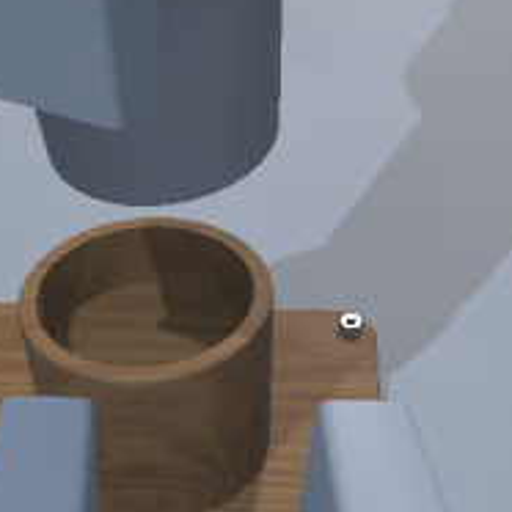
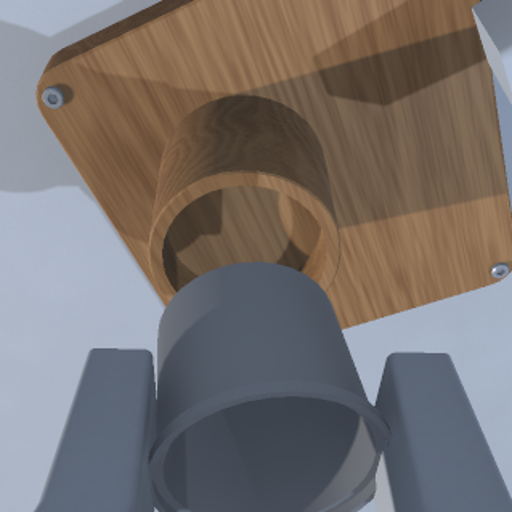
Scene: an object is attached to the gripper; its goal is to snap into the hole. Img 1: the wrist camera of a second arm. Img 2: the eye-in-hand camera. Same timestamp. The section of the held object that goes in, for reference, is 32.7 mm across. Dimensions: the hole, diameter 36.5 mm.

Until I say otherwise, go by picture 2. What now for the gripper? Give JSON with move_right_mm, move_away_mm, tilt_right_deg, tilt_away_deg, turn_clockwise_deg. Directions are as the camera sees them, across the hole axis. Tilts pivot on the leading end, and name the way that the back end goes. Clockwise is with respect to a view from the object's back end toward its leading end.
{"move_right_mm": -0.2, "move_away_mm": 5.8, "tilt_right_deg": -6, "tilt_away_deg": 0, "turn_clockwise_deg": 0}
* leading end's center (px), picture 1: [161, 129]
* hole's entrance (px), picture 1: [144, 291]
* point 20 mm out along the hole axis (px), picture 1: [133, 187]
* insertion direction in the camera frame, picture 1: [0.07, 0.66, 0.75]
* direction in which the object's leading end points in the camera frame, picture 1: [0.12, 0.59, 0.80]
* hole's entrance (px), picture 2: [244, 259]
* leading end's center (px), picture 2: [247, 335]
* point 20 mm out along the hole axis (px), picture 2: [245, 319]
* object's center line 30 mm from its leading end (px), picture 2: [270, 465]
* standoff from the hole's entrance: 31 mm
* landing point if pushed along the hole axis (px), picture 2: [245, 237]
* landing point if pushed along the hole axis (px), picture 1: [174, 301]

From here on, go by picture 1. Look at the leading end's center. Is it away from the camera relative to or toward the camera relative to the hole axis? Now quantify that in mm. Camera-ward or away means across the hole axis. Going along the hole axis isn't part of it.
toward, 3 mm

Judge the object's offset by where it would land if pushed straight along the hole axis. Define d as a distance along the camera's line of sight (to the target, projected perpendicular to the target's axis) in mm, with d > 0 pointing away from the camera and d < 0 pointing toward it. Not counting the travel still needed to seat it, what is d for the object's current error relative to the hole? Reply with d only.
-3
